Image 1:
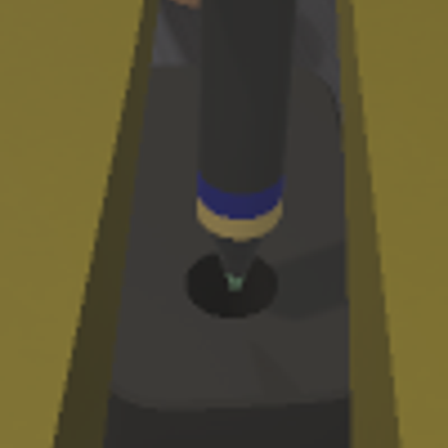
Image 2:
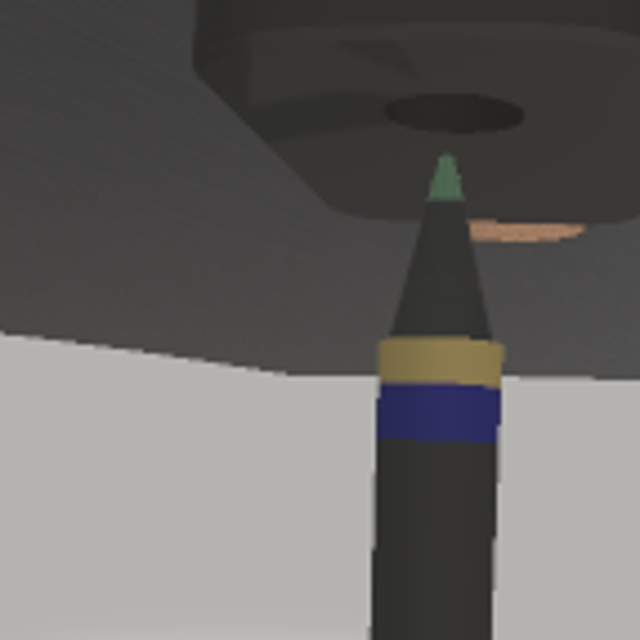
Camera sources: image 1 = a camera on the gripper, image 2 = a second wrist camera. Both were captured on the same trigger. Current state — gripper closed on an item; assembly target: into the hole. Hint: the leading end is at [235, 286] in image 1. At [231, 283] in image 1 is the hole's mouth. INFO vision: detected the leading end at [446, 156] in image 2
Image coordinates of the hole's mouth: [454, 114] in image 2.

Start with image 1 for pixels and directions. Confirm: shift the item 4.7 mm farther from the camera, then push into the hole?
Yes. It's already straight, so go ahead.
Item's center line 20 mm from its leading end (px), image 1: [239, 188]
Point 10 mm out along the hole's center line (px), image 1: [233, 238]
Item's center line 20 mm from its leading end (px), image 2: [439, 388]
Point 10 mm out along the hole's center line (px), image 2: [450, 220]
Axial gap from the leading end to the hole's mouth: 5.3 mm
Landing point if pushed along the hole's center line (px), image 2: [448, 98]
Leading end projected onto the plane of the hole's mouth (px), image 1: [234, 309]
